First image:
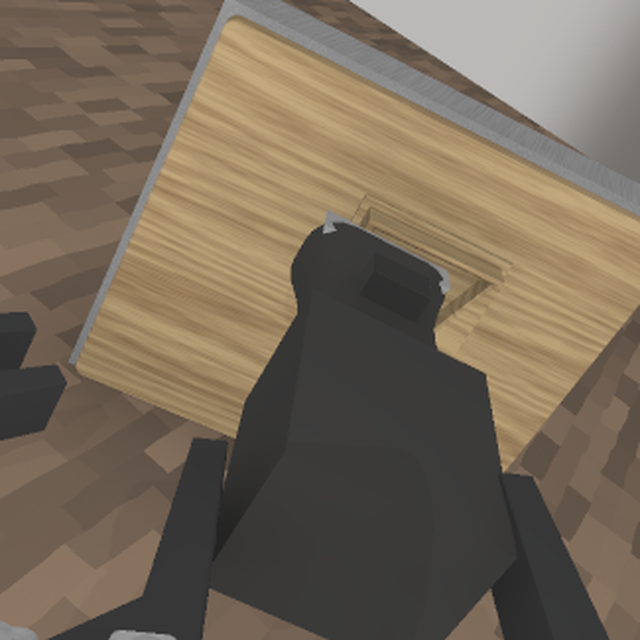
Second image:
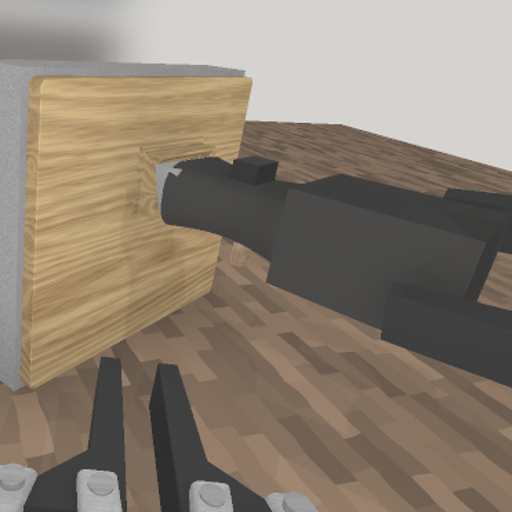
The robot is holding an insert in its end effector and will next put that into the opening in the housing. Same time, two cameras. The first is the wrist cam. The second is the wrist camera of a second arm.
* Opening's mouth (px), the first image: (414, 289)
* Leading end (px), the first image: (368, 270)
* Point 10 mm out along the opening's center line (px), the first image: (416, 312)
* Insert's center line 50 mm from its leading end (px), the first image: (361, 404)
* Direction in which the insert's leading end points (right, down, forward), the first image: [0.08, -0.45, 0.89]
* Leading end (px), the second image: (178, 185)
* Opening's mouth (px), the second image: (186, 181)
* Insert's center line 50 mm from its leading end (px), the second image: (321, 231)
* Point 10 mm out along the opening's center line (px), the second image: (209, 188)
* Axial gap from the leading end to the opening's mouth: 5.6 mm
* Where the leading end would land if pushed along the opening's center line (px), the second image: (165, 181)
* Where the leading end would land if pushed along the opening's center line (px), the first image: (368, 258)
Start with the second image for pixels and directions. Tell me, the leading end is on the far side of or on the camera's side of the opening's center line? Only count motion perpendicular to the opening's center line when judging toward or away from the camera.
Camera's side
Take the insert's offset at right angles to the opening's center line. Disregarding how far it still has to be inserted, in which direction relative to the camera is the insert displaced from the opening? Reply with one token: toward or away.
toward
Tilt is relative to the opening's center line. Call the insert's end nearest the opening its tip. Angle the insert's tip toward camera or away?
toward
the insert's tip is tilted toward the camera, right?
no
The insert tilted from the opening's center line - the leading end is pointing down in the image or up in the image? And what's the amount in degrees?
0°
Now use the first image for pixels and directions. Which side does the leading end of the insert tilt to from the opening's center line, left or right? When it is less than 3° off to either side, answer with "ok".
ok
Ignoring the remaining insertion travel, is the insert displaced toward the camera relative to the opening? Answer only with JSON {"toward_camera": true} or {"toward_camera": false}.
{"toward_camera": true}
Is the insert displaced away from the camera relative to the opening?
No
